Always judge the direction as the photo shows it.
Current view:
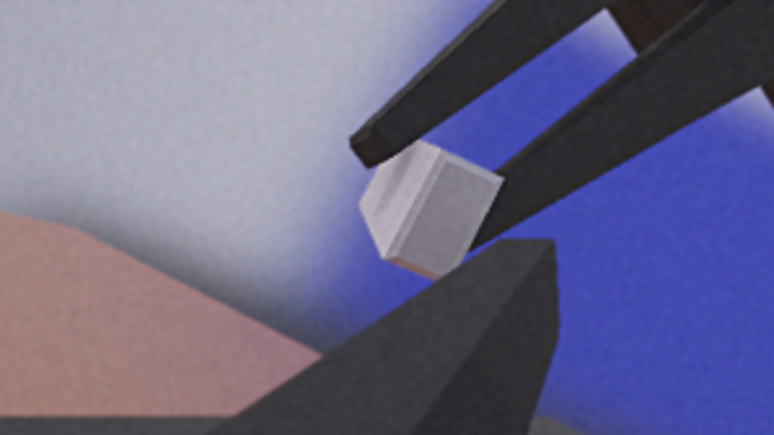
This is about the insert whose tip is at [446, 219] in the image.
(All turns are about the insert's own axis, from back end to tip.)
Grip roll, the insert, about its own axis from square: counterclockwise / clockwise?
Counterclockwise
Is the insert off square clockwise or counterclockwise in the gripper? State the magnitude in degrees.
28° counterclockwise
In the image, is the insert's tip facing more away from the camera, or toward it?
Toward
